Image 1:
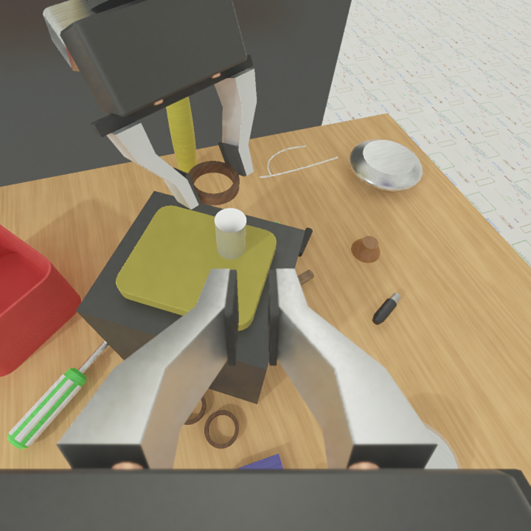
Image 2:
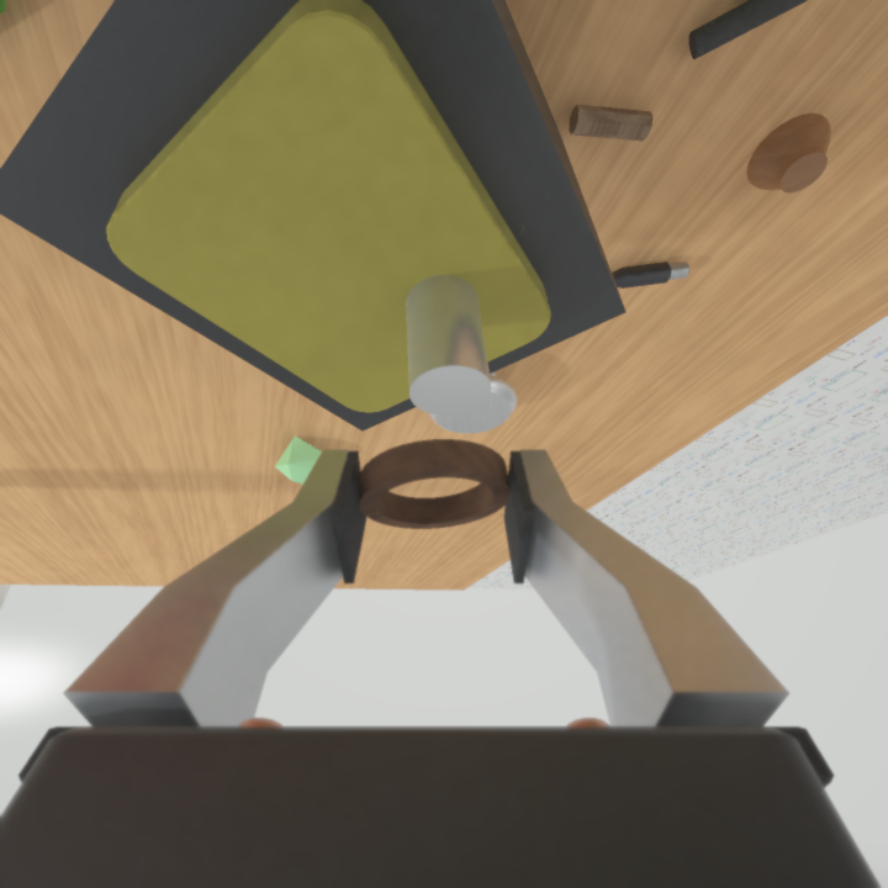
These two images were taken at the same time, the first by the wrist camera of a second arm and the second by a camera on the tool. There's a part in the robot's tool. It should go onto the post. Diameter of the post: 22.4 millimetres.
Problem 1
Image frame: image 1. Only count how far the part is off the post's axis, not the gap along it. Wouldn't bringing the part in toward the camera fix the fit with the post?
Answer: Yes

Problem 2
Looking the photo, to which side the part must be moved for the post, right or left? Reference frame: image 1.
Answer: Right

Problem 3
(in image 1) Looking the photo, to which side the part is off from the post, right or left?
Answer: Left

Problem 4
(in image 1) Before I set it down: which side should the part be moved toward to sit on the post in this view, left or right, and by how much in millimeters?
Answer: Right, 10.0 millimeters
